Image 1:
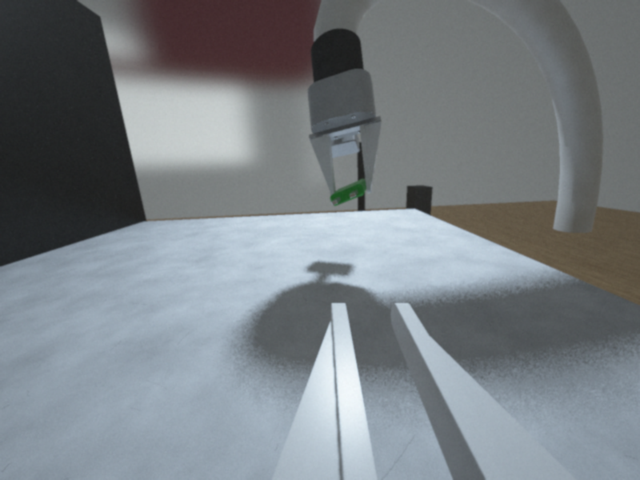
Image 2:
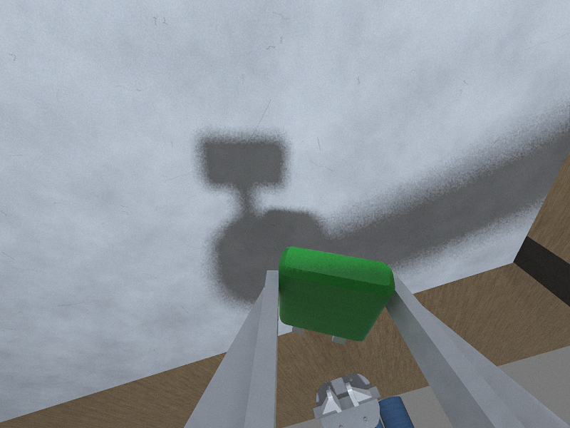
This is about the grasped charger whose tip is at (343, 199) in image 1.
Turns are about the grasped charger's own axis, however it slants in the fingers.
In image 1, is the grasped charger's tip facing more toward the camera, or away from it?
Toward
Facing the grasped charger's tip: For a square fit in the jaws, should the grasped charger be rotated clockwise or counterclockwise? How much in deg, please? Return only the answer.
Clockwise, 13°
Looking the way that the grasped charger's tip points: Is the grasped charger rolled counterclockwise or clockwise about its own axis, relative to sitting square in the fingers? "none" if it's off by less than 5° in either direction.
Clockwise
